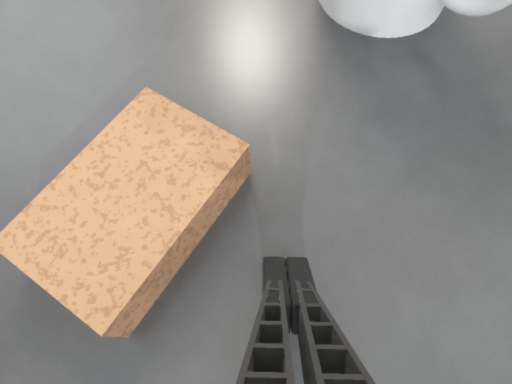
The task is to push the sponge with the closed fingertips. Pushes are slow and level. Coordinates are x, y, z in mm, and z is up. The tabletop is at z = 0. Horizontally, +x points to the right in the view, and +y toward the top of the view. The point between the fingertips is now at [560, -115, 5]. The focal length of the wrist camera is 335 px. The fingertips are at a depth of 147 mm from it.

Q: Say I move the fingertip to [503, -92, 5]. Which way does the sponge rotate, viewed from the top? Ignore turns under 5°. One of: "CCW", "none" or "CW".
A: none

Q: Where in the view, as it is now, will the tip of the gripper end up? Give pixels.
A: [163, 219]

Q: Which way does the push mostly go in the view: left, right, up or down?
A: left

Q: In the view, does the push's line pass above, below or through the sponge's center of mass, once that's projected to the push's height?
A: Through it
